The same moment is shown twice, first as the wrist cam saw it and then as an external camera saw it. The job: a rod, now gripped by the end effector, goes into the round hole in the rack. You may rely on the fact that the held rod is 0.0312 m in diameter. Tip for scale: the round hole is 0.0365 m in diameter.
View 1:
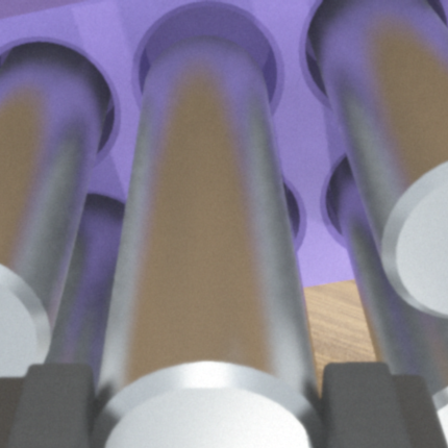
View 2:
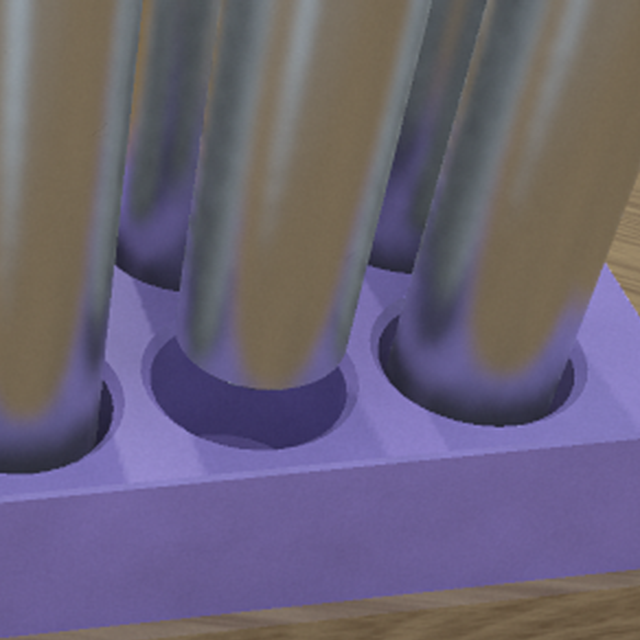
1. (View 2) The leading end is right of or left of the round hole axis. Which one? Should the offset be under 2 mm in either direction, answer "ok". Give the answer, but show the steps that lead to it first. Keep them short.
Leading end at [259, 340], round hole at [249, 375]
Gap along the axis ≈ 7.3 mm
Pushed straight in, it lands at [253, 371]
Its miss has a component of 3.0 px right
Scale that way ≈ 5.46 px/mm
Offset = 3.0 / 5.46 = 0.5 mm
Final answer: ok
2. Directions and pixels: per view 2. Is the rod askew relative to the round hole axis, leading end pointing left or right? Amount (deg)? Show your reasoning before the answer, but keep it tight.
Leading end at [259, 340]
50 mm back along its center line: [306, 94]
If it were straight, that would be at [307, 95]
The difference has a component of 0.9 px left
At about 6.35 px/mm, that's 0.9 / 6.35 = 0.1 mm
Its rear end leans asin(0.1 / 50) = 0° that way
Final answer: 0 degrees
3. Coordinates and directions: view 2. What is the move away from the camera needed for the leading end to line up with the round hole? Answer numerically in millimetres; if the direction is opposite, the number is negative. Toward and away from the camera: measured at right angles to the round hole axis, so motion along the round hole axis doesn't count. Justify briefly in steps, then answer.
View 2: leading end at [259, 340], round hole at [249, 375]
View 1: leading end at [204, 93], round hole at [207, 79]
Let g be the gap along the axis, d the offset away from view 2's camera, and s the offset to the right in view 2
s ≈ 0.5 mm
In view 2 it looks 6.4 mm out along the axis: 0.76 g + 0.64 d = 6.4
In view 1 it looks 3.5 mm out along the axis: 0.33 g + 0.92 d - 0.19 s = 3.5
Solving: g = 7.4 mm, d = 1.3 mm
Final answer: -1.3
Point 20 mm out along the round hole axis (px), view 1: [208, 108]
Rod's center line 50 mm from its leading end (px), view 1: [205, 180]
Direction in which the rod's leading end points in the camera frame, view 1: [0.00, -0.57, 0.82]
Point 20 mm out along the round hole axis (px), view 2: [266, 288]
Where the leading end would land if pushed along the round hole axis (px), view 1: [204, 83]
